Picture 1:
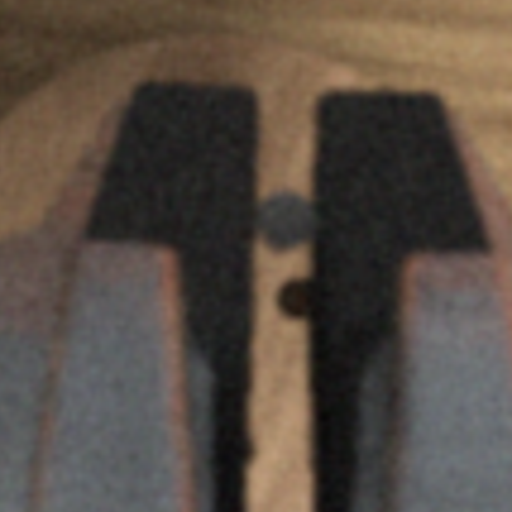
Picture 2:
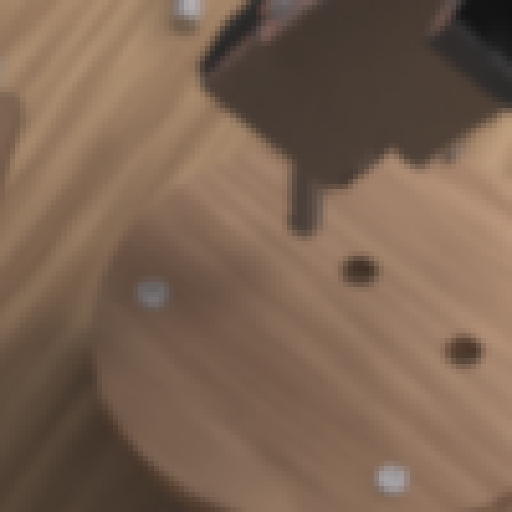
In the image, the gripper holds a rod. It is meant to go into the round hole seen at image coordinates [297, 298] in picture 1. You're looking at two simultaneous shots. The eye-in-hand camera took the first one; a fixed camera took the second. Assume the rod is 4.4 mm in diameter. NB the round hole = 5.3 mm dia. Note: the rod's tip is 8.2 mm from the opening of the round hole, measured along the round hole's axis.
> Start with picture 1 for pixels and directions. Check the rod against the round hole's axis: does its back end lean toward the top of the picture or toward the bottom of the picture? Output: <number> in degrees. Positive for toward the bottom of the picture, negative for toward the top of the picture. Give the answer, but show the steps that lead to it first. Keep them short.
Tip at x=280, y=234
30 mm back along its center line: x=283, y=226
If it were straight, that would be at x=277, y=214
The difference has a component of 11.8 px toward the bottom of the picture
At about 11.44 px/mm, that's 11.8 / 11.44 = 1.0 mm
Its back end leans asin(1.0 / 30) = 2° that way, so its tip points toward the top of the picture
So: 2

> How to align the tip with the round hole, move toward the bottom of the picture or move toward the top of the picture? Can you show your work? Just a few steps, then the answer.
Tip at x=280, y=234, round hole at x=297, y=298
Gap along the axis ≈ 8.2 mm
Pushed straight in, it lands at x=280, y=238
Its miss has a component of 60.2 px toward the top of the picture
Scale that way ≈ 8.41 px/mm
Offset = 60.2 / 8.41 = 7.2 mm
So: down

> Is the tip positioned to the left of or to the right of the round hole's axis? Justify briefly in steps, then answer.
Tip at x=280, y=234, round hole at x=297, y=298
Gap along the axis ≈ 8.2 mm
Pushed straight in, it lands at x=280, y=238
Its miss has a component of 17.3 px left
Scale that way ≈ 8.71 px/mm
Offset = 17.3 / 8.71 = 2.0 mm
So: left
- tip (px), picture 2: x=304, y=224
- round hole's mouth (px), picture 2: x=358, y=271
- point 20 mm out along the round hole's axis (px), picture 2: x=360, y=171
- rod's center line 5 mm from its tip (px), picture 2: x=305, y=199
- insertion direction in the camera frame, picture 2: [0.02, 0.58, 0.82]
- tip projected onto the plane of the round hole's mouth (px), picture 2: x=303, y=265

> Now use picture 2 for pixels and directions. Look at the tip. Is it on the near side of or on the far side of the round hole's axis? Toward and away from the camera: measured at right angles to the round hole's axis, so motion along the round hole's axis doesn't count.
far side

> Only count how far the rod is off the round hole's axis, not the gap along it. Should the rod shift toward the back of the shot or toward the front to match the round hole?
Toward the front
